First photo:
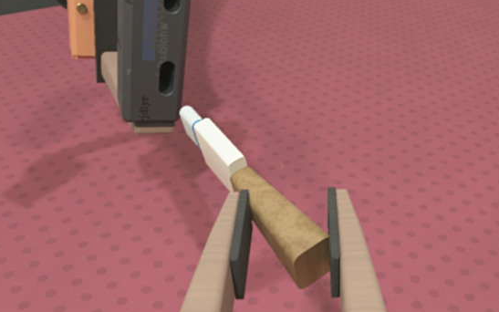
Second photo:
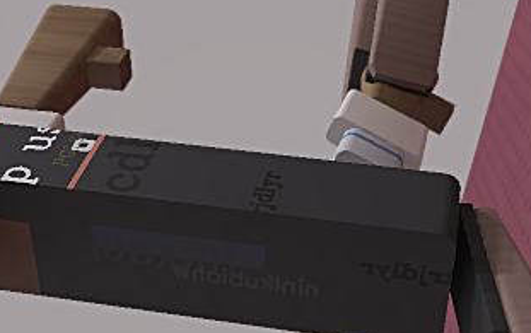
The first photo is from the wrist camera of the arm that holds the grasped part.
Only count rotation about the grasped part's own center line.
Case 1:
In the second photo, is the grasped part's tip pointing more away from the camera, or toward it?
toward
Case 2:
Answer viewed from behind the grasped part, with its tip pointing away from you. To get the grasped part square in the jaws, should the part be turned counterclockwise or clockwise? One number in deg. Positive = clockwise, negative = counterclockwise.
4
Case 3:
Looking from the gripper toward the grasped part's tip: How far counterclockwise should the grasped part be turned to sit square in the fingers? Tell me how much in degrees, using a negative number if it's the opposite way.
-4
